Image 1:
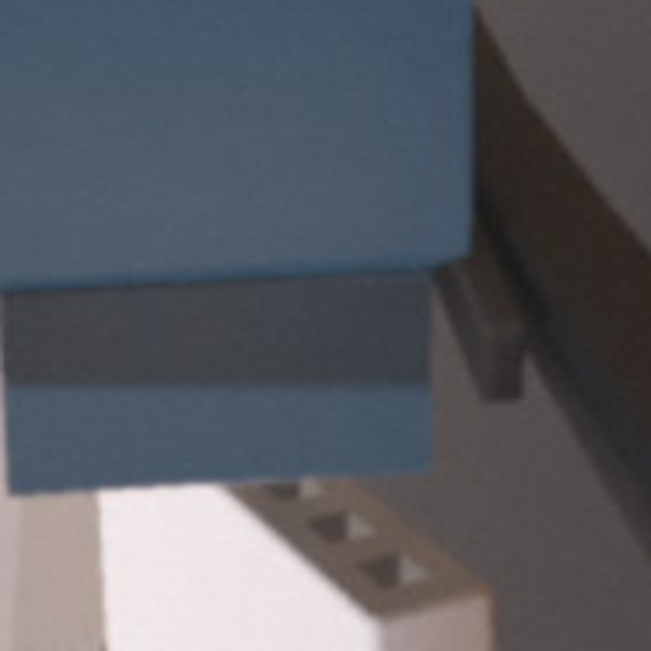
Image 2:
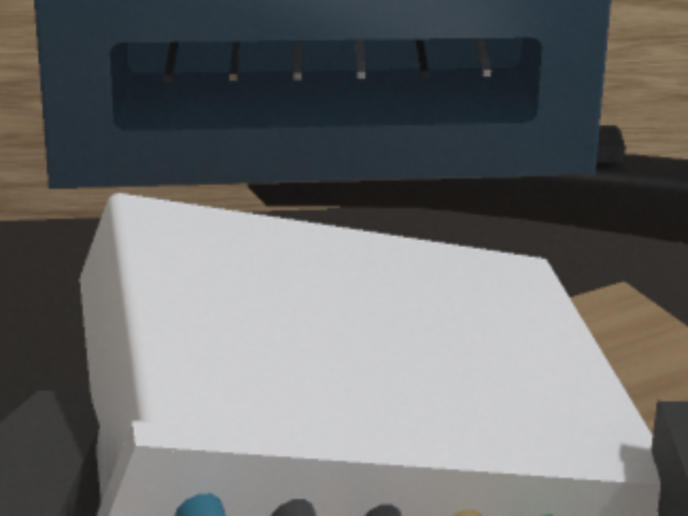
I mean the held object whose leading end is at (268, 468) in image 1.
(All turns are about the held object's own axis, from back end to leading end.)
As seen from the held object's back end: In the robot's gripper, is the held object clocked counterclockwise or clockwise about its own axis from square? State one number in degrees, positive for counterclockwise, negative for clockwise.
-19
